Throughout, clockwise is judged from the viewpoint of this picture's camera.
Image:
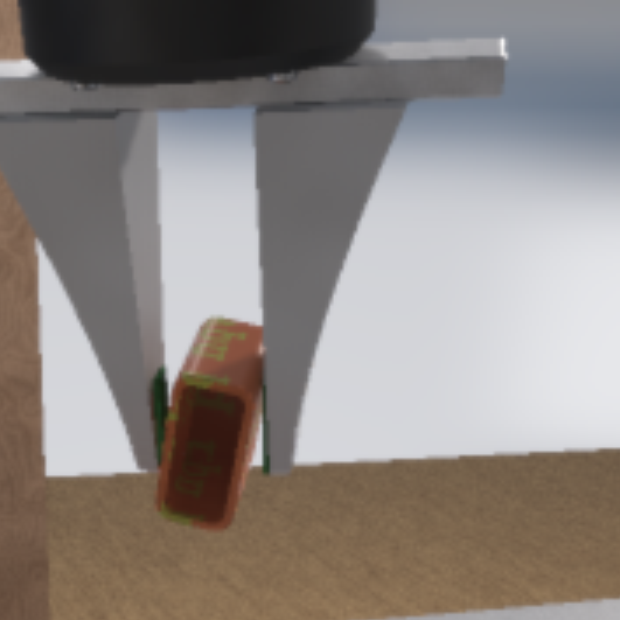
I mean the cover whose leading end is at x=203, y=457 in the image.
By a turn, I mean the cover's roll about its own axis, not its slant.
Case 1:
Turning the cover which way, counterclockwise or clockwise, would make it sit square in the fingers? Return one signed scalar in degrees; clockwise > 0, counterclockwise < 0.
-12.7
